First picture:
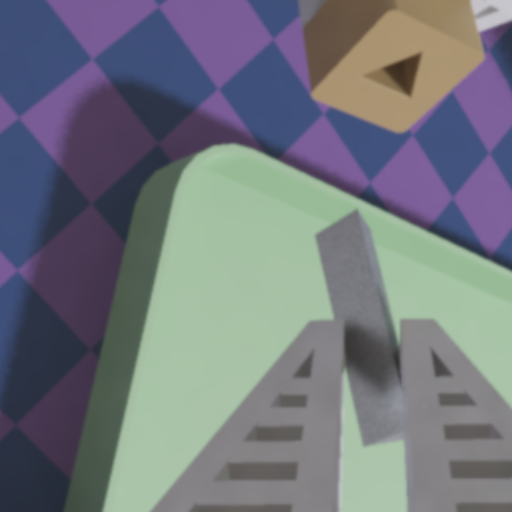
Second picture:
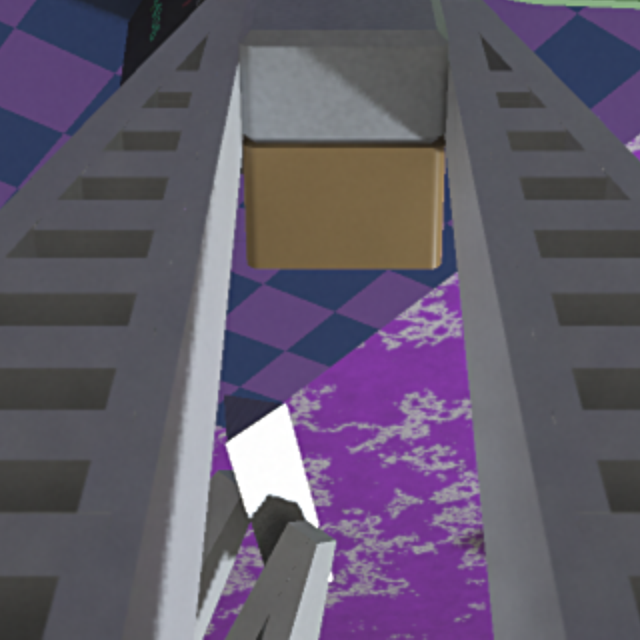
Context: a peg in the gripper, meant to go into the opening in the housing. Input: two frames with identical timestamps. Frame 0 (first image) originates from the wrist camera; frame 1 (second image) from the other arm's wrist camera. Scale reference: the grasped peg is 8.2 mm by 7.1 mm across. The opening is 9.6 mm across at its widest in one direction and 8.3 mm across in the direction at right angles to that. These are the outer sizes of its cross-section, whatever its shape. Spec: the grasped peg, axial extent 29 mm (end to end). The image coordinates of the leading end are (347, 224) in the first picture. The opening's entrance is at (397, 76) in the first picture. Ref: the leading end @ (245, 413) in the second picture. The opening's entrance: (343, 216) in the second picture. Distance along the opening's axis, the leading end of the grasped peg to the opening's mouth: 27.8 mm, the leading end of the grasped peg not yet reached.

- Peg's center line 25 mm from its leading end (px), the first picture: (390, 403)
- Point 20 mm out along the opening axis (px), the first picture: (418, 185)
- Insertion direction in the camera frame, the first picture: [-0.13, -0.90, 0.42]
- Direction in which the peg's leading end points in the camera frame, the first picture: [-0.22, -0.94, 0.25]
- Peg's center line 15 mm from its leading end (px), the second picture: (272, 506)
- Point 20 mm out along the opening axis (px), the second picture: (343, 375)
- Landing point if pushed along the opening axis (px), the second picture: (237, 200)
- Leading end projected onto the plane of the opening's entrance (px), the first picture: (323, 64)

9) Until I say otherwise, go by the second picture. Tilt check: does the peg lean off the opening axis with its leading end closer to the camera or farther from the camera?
Closer

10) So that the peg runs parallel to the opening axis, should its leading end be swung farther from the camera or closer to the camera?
Farther

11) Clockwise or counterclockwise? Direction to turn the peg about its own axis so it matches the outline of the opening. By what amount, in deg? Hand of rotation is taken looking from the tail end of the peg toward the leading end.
Clockwise, 23 degrees

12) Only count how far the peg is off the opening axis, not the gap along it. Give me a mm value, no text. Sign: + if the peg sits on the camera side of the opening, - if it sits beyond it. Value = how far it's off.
-3.9

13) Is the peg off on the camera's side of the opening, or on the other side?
the other side

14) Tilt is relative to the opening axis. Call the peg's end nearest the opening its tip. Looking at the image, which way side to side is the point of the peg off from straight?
Left

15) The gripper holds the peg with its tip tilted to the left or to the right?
The tip is tilted to the left.

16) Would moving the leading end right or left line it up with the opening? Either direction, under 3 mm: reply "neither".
Right

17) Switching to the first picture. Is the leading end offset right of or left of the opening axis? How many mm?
Left, 10.4 mm
